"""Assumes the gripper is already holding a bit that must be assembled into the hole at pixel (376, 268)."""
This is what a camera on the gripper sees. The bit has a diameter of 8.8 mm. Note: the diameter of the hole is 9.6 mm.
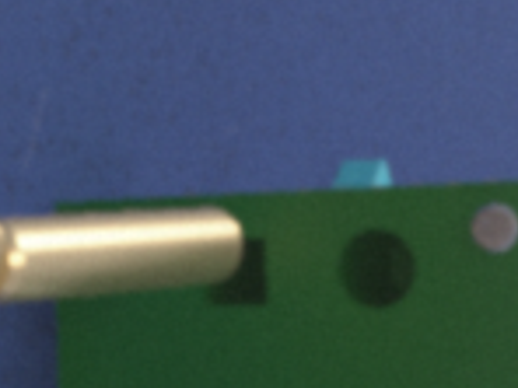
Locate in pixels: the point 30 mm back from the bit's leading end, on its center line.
(50, 257)
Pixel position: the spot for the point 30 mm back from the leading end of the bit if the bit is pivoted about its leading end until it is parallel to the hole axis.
(106, 244)
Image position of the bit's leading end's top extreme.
(213, 215)
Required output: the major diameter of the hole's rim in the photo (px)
80 px
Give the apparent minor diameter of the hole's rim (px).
78 px
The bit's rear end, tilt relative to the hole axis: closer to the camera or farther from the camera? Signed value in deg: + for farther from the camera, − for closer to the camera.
+13
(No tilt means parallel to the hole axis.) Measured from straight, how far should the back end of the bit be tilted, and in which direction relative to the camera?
13°, toward the camera
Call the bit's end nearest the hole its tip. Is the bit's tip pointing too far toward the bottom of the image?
No
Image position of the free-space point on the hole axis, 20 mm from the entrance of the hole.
(323, 270)
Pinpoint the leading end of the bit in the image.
(214, 245)
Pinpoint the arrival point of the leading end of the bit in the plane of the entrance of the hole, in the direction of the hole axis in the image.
(248, 245)
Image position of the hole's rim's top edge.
(375, 228)
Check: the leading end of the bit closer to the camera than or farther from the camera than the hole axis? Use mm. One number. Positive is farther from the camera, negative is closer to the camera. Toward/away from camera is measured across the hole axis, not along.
+16.2
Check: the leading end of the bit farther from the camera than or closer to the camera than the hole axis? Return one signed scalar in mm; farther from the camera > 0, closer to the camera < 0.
+16.2
